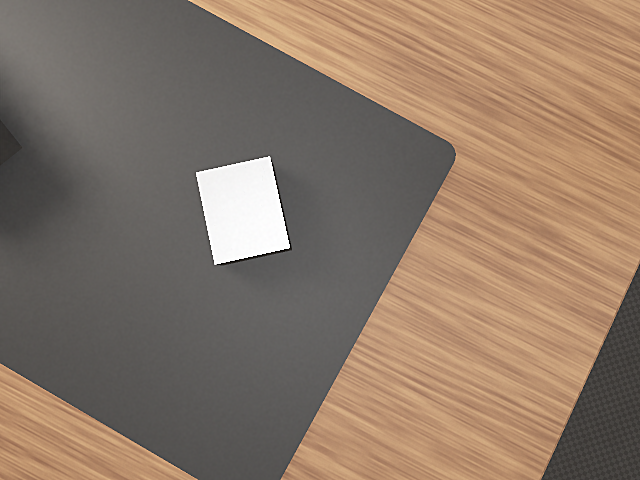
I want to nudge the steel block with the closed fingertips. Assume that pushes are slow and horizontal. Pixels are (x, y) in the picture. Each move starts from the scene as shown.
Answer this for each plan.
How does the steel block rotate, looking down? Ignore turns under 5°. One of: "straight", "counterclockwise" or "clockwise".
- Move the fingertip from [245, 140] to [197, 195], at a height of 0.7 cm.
counterclockwise
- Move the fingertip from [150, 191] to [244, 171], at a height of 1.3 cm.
clockwise
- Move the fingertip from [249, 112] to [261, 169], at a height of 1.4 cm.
clockwise
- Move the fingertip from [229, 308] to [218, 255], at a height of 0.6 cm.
clockwise
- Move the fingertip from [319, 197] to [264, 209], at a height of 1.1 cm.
straight
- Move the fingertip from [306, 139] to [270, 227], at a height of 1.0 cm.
clockwise
